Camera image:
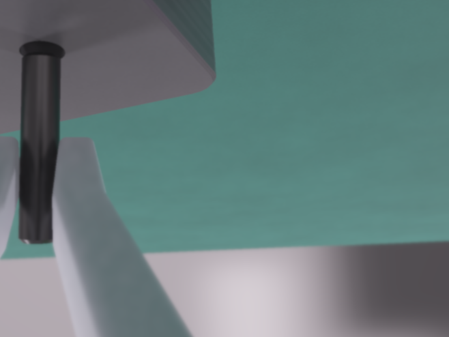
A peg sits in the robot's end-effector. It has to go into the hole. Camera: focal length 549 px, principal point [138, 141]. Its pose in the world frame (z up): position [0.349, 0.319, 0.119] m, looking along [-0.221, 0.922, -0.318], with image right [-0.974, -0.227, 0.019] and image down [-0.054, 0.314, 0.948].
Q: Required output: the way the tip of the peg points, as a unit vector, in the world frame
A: [0.03, -0.27, -0.96]

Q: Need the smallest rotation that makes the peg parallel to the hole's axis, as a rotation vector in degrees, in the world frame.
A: [16, 2, 0]

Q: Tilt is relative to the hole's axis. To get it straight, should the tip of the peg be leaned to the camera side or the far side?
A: Lean it 16° to the far side.

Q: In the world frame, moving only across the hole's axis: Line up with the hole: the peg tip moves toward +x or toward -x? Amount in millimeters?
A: 0.2 mm -x

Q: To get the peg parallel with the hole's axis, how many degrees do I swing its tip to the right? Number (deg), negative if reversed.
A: +1
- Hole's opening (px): [42, 51]
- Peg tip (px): [41, 55]
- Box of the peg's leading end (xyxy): [26, 51, 57, 58]
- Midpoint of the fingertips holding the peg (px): [39, 166]
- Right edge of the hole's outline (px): [65, 53]
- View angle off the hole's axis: 62 deg
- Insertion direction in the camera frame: [-0.02, -0.95, 0.32]
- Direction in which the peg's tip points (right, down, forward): [0.01, -1.00, 0.05]
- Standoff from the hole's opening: 1.0 mm
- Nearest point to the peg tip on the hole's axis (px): [42, 56]
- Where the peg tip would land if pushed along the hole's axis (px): [41, 50]
